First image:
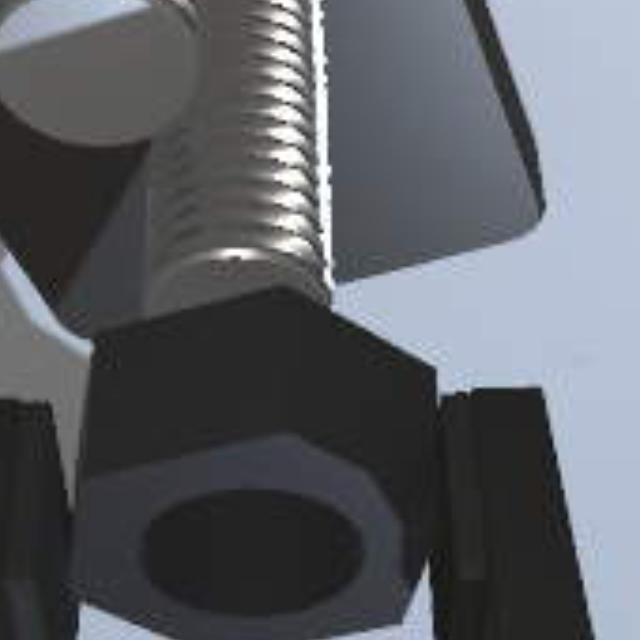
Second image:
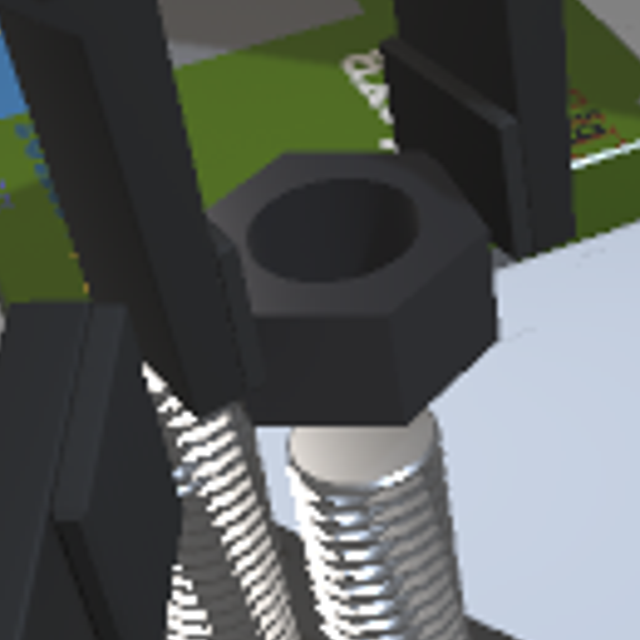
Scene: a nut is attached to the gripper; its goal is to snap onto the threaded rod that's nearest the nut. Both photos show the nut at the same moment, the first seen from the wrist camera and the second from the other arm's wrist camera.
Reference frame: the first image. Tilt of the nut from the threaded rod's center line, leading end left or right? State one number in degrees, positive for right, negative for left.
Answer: 0
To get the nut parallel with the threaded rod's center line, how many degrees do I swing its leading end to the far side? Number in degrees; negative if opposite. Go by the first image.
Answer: 1
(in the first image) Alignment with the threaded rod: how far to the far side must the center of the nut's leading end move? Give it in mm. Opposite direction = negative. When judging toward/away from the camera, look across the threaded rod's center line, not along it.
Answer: 1.4
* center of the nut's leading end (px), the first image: (251, 408)
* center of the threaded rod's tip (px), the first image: (237, 318)
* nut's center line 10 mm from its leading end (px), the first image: (251, 515)
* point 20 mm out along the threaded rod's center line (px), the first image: (235, 518)
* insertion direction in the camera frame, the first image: [-0.02, -0.75, 0.66]
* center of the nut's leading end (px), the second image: (352, 340)
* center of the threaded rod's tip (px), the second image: (362, 434)
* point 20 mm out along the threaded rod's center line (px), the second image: (334, 275)
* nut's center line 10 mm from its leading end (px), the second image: (338, 259)
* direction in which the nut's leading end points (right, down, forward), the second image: [0.05, 0.80, 0.59]
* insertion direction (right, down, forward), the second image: [0.06, 0.81, 0.59]
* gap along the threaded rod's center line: 10.6 mm
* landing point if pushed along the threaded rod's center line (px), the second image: (365, 422)
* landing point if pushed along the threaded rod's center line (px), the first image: (252, 307)
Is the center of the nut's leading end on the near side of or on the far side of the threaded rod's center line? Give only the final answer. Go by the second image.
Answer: far side
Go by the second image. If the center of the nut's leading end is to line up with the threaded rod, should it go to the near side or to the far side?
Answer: near side
